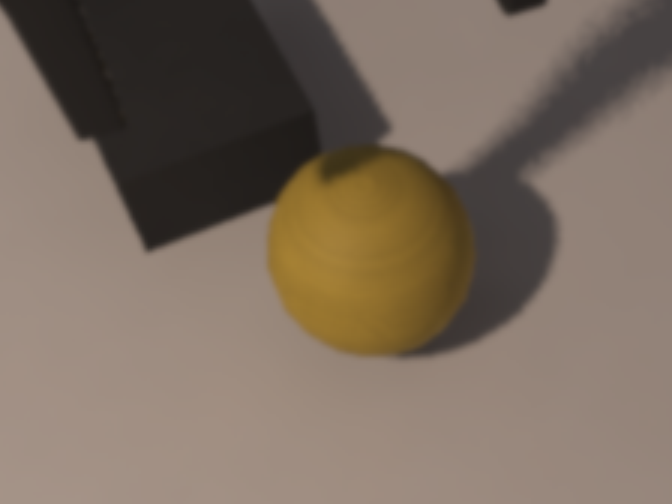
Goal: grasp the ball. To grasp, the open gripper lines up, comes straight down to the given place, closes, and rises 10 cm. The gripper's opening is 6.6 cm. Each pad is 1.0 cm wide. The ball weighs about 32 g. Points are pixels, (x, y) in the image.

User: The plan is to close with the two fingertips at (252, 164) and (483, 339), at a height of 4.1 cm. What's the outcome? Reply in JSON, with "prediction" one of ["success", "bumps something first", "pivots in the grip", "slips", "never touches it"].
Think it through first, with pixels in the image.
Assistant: Way in: clear.
The fingers overlap it by 0.5 cm from their tips.
They meet a corner or a slope.
That's too steep for friction to hold.
Answer: {"prediction": "slips"}
